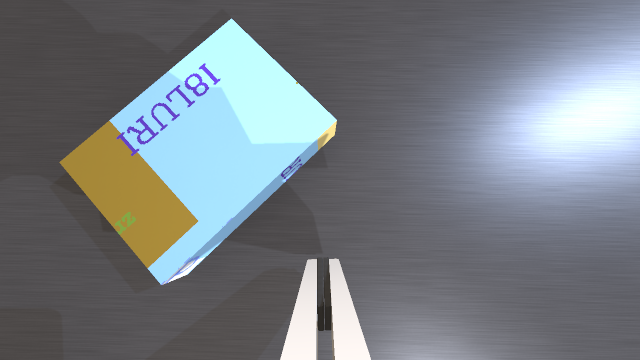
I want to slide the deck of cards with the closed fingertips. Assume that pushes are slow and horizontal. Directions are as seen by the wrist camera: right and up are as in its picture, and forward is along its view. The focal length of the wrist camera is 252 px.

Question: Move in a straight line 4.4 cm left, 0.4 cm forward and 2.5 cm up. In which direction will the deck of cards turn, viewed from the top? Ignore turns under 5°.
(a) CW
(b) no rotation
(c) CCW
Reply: a
